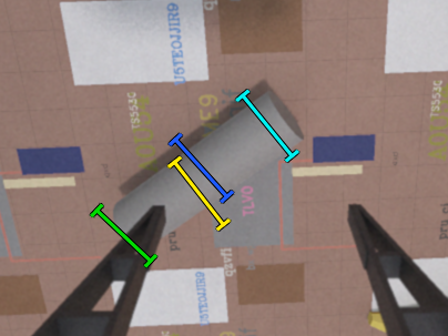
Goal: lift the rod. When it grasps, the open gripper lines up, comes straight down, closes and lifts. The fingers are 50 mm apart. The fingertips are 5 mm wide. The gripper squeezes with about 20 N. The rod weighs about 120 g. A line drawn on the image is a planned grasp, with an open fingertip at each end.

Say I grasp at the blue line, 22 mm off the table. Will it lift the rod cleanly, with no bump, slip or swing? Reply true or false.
true
